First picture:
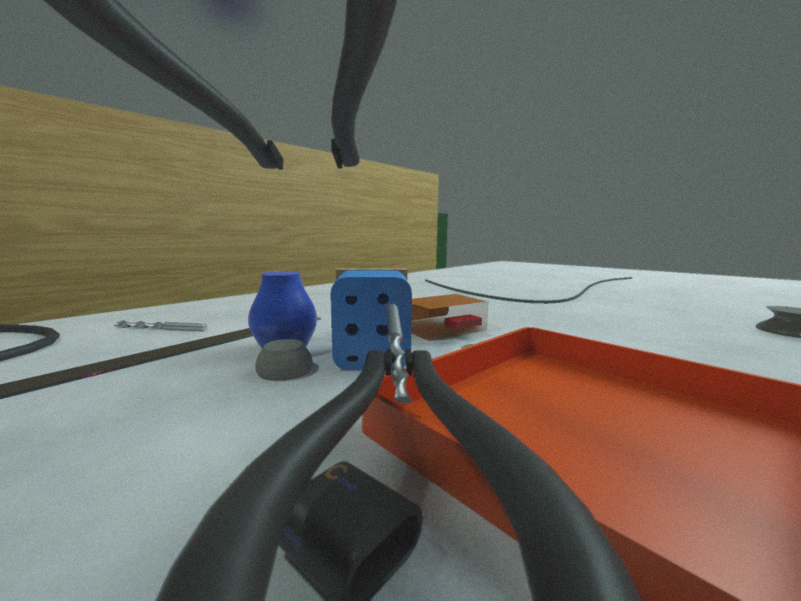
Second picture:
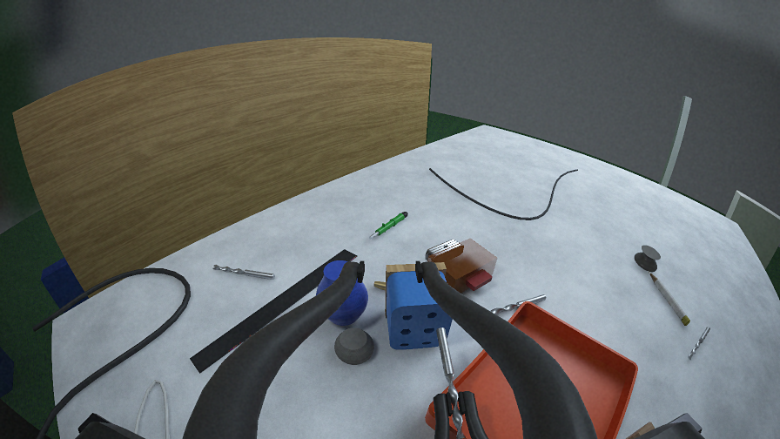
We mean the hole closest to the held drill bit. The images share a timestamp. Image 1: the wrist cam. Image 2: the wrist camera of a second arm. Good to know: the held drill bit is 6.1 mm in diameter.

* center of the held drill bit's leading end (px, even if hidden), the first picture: (391, 308)
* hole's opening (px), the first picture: (383, 299)
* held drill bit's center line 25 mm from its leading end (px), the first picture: (394, 330)
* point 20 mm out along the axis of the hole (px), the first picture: (384, 306)
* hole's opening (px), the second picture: (432, 315)
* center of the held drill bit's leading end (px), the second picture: (440, 329)
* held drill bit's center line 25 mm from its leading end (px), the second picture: (447, 362)
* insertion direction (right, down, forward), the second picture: [-0.09, -0.53, 0.84]
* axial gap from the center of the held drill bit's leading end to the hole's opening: 10 mm
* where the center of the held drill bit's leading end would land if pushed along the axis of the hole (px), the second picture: (437, 318)
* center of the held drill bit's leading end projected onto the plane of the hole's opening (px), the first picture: (391, 304)
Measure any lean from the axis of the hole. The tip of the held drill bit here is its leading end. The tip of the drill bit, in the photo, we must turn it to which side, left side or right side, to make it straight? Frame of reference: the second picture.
left
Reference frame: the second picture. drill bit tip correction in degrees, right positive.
-3
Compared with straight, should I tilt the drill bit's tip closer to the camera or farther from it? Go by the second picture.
Farther from the camera.
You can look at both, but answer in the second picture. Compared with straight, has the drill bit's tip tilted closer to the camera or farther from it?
Closer to the camera.
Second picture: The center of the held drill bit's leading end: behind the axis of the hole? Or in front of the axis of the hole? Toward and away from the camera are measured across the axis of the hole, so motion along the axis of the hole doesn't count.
behind
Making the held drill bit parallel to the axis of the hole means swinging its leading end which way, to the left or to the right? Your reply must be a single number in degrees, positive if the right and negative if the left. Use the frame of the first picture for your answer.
0
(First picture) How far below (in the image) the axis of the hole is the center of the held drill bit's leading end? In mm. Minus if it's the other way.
3
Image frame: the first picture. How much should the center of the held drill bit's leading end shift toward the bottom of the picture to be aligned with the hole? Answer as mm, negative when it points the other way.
-3
